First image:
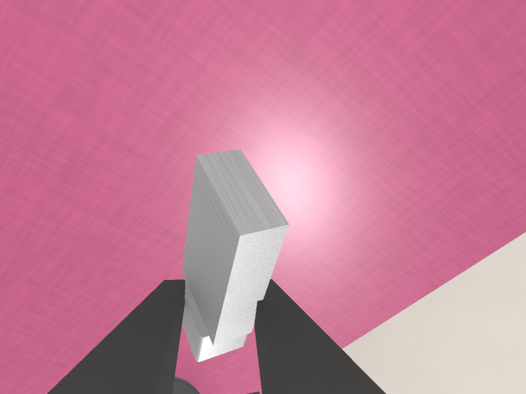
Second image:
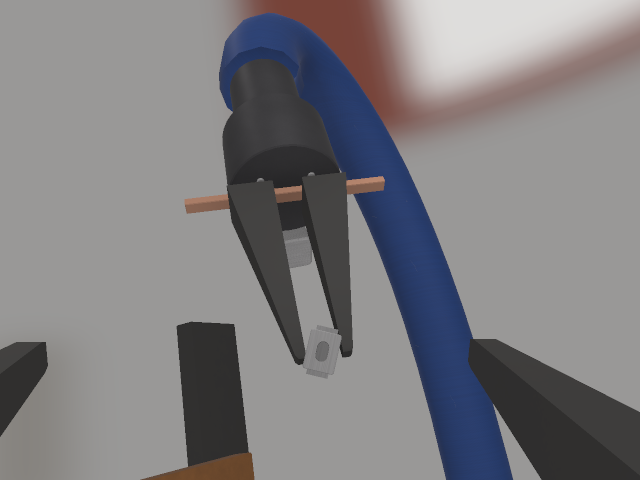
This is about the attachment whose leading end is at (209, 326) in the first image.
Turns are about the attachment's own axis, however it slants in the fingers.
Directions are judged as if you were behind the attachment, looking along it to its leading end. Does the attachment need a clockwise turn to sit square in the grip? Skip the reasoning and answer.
yes
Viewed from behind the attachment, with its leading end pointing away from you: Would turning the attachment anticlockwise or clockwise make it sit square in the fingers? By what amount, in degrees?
clockwise, 22.2°
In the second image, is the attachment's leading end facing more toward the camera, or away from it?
toward
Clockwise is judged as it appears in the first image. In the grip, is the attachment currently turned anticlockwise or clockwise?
anticlockwise
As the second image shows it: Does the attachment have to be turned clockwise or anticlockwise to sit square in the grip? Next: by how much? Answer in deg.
anticlockwise, 22.2°
